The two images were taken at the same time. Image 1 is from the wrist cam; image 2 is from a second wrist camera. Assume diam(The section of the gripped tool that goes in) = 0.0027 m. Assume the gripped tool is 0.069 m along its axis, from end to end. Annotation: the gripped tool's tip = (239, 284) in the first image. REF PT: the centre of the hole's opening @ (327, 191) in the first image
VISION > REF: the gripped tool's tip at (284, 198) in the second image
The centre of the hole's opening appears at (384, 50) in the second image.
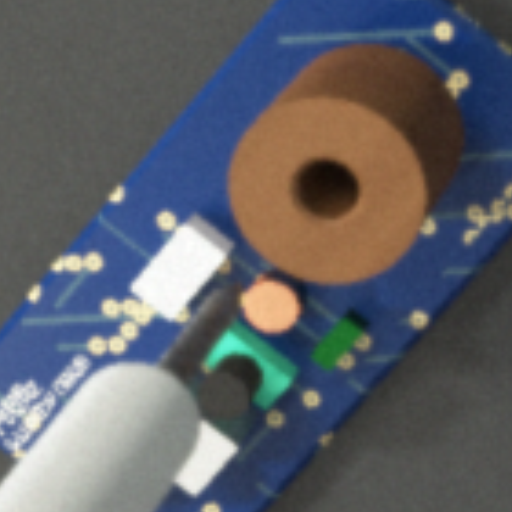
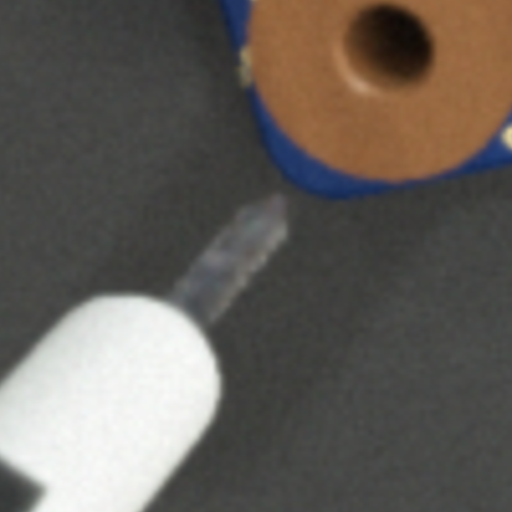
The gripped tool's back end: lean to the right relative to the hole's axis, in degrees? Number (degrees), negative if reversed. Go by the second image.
0

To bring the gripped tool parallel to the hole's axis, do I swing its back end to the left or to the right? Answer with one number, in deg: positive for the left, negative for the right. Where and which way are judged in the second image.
0

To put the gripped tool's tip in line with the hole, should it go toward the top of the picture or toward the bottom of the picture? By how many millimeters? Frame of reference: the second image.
Up, 0.5 mm

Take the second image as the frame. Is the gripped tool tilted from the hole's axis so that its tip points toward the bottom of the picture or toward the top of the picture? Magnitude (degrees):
0 degrees
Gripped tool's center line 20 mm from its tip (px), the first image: (156, 396)
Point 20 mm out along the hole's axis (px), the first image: (261, 278)
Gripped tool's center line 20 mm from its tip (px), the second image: (158, 345)
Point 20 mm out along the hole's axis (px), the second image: (287, 161)
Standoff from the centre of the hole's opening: 24.4 mm
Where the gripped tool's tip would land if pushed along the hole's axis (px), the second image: (403, 58)
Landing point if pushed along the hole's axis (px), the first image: (322, 177)
